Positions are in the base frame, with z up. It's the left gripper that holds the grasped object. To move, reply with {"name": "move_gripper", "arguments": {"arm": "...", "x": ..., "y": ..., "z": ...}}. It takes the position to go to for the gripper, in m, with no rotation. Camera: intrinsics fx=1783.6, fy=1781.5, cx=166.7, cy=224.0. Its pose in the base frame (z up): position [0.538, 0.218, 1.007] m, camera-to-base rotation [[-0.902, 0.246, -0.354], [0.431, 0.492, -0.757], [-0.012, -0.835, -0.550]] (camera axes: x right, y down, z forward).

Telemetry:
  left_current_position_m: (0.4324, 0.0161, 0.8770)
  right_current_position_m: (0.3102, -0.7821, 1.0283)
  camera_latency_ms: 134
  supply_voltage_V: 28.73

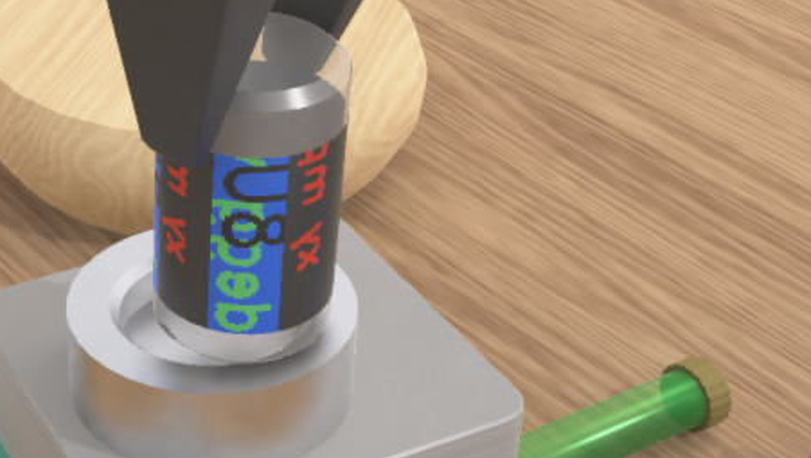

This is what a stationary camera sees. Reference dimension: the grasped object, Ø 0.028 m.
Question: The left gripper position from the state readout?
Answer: (0.4324, 0.0161, 0.8770)
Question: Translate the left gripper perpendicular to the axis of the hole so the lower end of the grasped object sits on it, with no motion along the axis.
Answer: {"name": "move_gripper", "arguments": {"arm": "left", "x": 0.4346, "y": 0.0102, "z": 0.8770}}
